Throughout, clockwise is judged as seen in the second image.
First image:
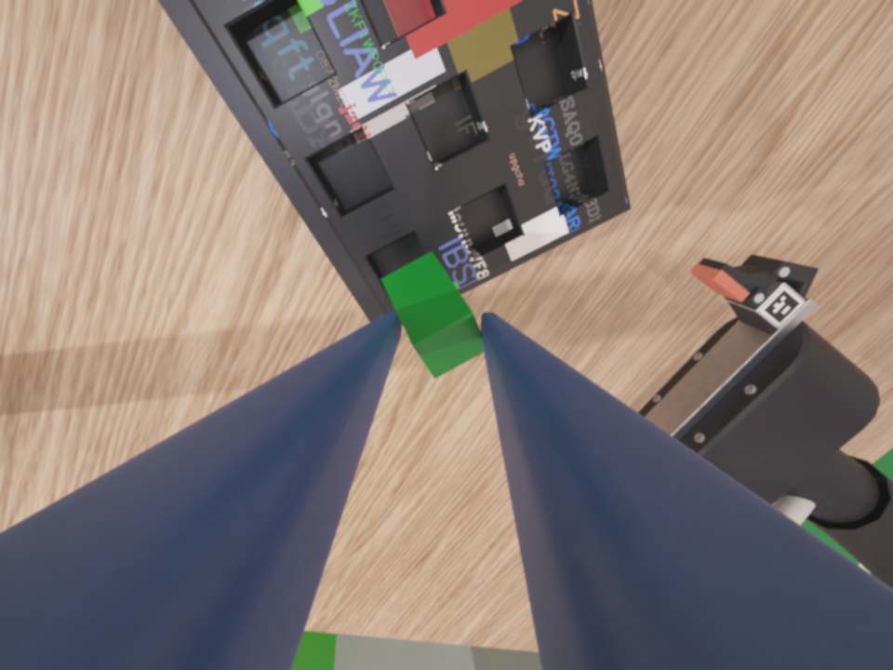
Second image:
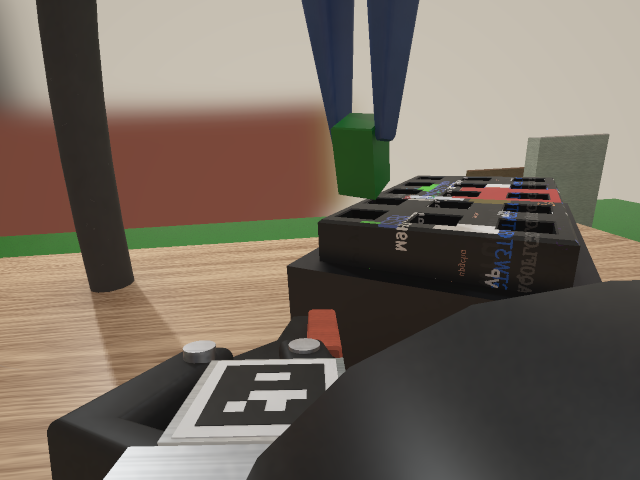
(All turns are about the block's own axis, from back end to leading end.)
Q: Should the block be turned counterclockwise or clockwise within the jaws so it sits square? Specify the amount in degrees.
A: 18° clockwise

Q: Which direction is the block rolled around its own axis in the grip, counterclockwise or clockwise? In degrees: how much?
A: 18° counterclockwise
